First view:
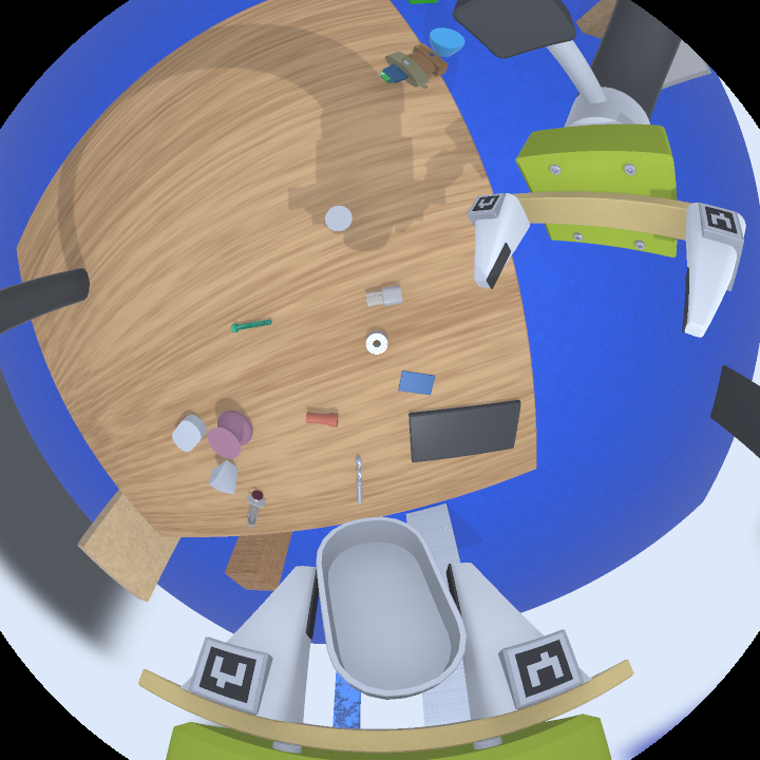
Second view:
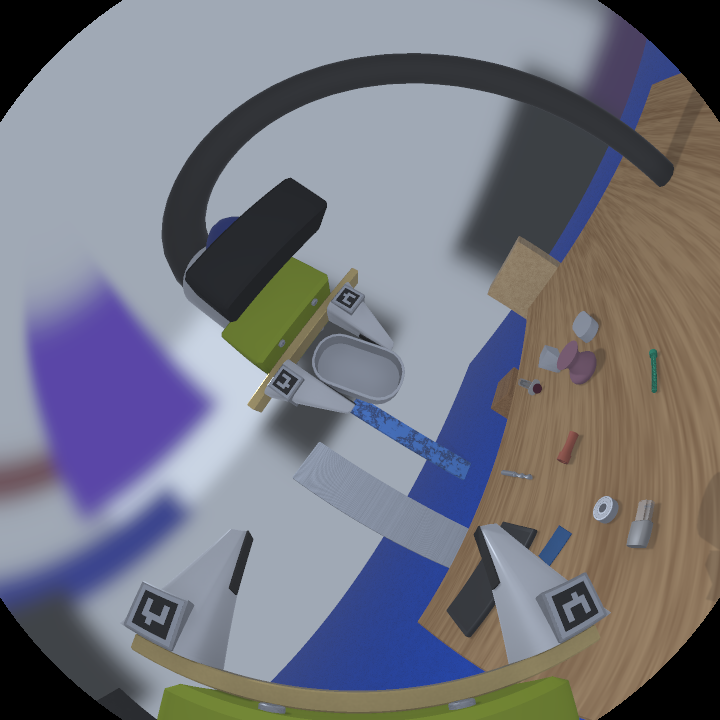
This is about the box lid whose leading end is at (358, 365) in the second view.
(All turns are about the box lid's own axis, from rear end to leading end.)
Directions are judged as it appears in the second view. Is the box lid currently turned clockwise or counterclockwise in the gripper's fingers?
counterclockwise
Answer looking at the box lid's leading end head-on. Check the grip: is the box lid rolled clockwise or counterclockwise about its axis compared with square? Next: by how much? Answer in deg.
13 deg counterclockwise
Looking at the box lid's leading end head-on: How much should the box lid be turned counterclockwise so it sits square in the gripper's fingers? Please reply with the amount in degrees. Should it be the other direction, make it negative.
-13
